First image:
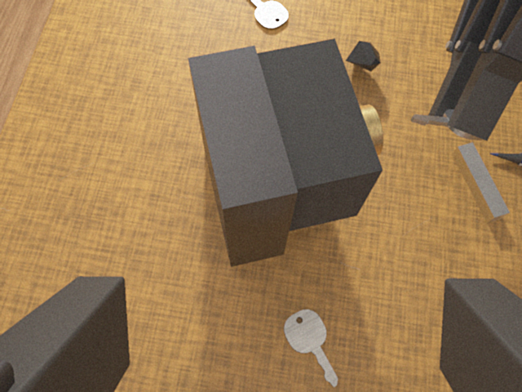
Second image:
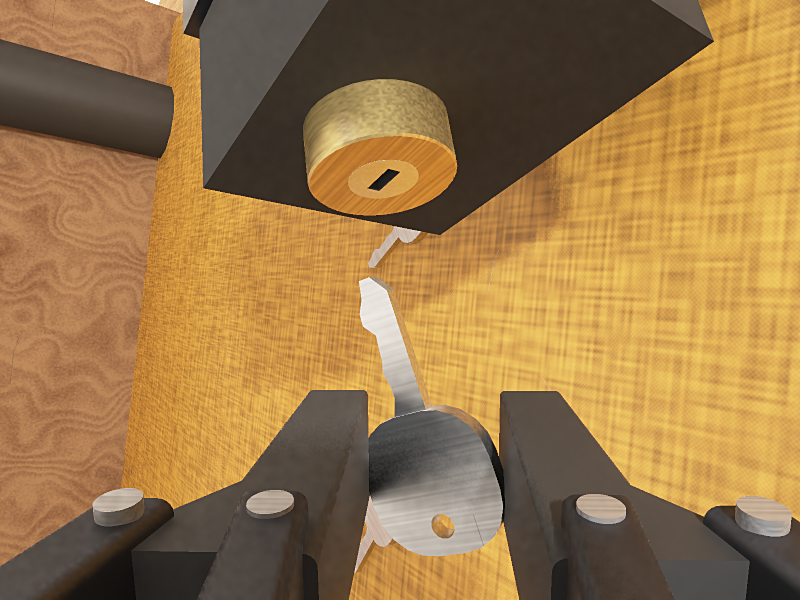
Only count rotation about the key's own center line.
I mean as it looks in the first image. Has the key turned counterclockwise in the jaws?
no

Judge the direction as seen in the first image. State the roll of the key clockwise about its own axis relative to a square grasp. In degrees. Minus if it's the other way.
25

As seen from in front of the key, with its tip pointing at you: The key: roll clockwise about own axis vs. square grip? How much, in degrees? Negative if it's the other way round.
25

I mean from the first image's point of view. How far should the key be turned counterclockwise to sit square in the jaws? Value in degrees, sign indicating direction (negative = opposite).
25
